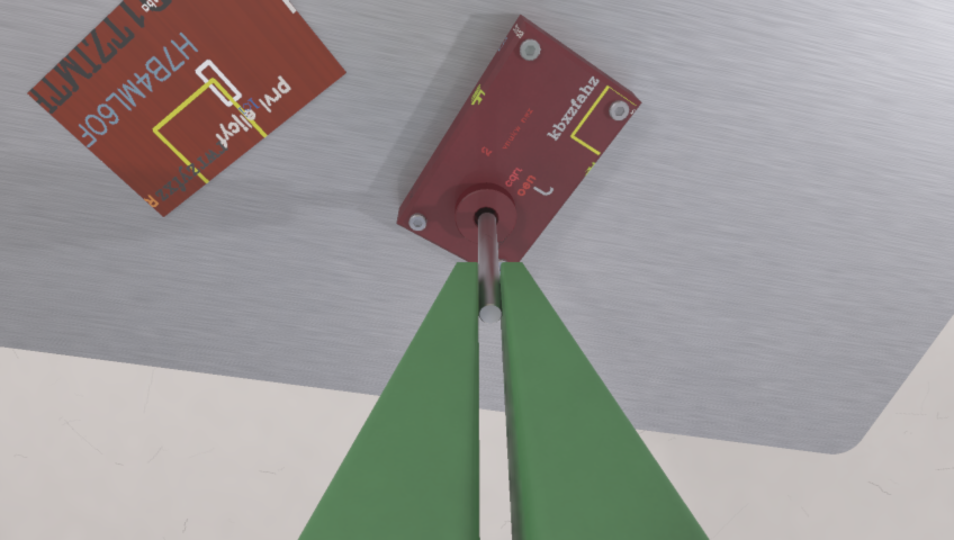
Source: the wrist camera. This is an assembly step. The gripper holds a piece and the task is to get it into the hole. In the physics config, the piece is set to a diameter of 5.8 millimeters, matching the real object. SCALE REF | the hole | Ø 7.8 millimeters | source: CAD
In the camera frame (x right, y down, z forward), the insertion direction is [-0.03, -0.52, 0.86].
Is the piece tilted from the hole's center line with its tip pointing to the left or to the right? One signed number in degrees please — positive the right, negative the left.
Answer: 1
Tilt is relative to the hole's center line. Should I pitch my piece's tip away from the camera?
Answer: No.
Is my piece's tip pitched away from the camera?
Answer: Yes.
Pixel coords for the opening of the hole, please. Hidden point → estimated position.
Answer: (485, 218)
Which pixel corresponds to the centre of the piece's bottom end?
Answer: (487, 220)
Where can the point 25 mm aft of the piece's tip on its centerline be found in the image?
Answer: (488, 255)
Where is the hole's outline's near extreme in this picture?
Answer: (484, 207)
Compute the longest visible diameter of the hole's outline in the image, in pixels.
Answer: 24
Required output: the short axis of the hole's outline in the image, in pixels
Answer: 21
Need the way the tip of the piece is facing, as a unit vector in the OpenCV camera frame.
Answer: [0.00, -0.48, 0.88]
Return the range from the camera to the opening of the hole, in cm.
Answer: 19.9 cm
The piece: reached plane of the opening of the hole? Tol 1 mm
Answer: Yes
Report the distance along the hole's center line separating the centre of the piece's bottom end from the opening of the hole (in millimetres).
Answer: 0
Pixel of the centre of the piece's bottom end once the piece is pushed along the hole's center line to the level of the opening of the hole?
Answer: (487, 220)
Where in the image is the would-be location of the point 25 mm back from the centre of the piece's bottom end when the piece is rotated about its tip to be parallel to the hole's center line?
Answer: (490, 258)
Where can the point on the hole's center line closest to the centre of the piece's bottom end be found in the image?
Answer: (486, 218)
